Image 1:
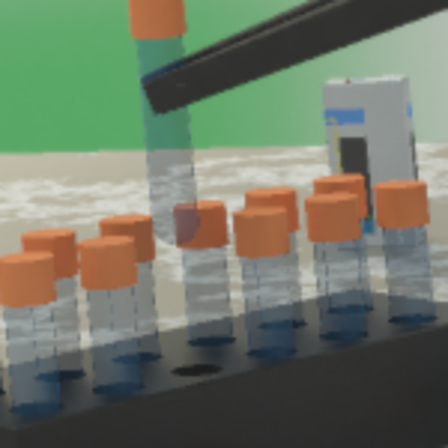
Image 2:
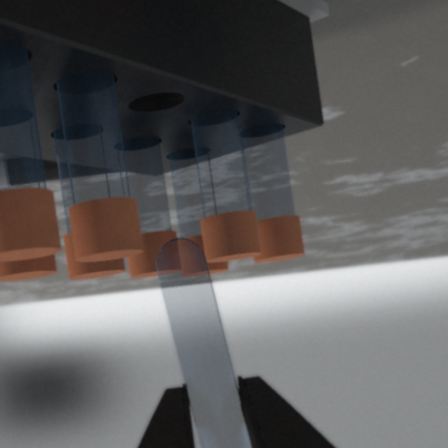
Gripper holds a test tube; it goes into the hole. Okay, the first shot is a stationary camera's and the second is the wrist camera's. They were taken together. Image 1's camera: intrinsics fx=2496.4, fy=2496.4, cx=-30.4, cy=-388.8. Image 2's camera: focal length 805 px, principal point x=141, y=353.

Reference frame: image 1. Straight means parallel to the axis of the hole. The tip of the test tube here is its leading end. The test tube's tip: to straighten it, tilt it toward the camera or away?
Toward, by 6°.

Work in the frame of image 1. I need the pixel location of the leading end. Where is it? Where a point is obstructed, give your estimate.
x=177, y=244

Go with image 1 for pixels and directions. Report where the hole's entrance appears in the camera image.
x=197, y=370

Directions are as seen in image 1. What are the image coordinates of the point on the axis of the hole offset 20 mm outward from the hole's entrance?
x=189, y=283

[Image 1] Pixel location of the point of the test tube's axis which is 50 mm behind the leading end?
x=158, y=32

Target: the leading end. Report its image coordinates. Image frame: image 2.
x=175, y=239

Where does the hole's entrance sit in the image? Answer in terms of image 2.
x=156, y=102

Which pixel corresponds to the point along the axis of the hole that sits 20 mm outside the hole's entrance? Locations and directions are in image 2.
x=169, y=195

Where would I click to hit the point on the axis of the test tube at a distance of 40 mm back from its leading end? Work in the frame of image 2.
x=219, y=419

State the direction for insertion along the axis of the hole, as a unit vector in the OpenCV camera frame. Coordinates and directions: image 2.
[-0.14, -0.99, 0.00]

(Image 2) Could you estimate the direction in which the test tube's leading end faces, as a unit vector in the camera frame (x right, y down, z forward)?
[-0.24, -0.97, 0.00]

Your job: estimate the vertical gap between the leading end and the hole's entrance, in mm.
29.2 mm

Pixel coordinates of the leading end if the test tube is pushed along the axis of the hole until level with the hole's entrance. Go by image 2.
x=156, y=105

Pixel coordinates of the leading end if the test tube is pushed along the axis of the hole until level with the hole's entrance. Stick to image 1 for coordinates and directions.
x=188, y=370

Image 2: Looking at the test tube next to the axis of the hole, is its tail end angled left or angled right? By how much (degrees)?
Right, 6 degrees

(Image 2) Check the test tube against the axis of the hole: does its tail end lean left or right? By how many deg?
Right, 6 degrees
